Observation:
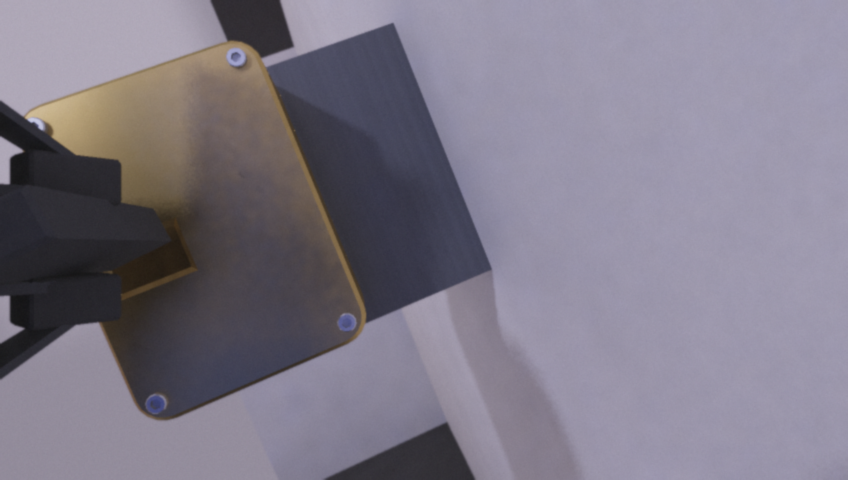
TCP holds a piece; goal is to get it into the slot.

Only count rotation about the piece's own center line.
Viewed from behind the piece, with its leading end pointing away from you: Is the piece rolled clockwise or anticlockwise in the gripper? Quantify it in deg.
28° anticlockwise
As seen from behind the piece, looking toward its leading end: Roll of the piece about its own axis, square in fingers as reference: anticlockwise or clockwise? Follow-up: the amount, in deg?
28° anticlockwise
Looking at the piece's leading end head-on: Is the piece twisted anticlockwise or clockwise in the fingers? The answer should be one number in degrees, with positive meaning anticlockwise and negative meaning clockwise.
-28
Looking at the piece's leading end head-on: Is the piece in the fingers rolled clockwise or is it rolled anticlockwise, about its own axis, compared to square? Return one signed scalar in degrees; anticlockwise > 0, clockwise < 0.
-28
